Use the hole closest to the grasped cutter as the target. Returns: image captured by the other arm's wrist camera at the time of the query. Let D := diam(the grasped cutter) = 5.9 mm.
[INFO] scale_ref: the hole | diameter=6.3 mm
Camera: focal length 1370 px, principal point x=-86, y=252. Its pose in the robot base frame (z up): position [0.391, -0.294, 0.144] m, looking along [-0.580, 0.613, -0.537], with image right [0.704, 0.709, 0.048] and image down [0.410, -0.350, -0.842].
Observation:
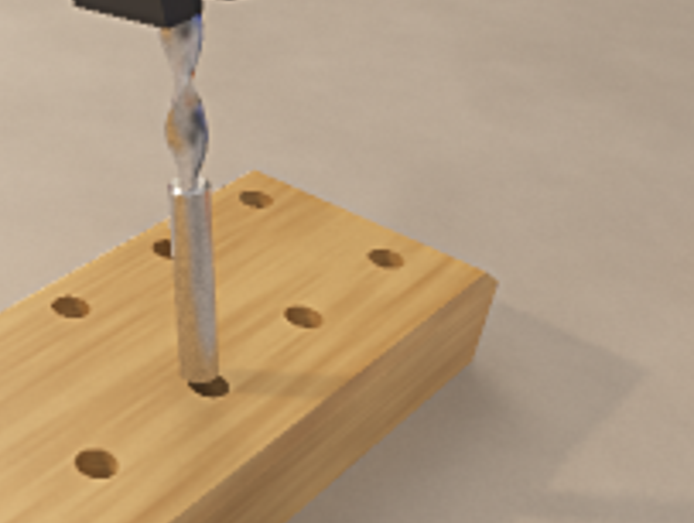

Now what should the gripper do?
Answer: Swing the grasped cutter's tail end 12° right, pivoting on its lower end. Move the grasped cutter 1.6 mm right and 1.0 mm toward the camera. Then guide it straight in.

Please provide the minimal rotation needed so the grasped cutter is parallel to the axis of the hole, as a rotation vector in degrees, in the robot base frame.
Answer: [-5, 11, 0]

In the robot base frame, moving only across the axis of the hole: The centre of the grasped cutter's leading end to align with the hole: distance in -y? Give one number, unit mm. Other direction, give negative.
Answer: 0.1

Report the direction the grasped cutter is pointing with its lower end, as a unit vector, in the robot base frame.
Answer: [0.19, 0.08, -0.98]

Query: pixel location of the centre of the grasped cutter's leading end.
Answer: x=199, y=375

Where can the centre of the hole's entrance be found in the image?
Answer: x=208, y=384

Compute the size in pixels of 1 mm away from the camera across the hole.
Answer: 3.9

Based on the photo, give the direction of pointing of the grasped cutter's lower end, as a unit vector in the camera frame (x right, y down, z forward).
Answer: [0.14, 0.87, 0.47]

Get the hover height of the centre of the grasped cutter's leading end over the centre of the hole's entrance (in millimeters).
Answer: 0.6 mm

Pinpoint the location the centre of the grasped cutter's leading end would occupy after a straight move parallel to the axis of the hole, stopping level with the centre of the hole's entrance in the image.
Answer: x=198, y=378

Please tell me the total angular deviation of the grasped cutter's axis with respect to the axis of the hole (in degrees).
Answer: 12°
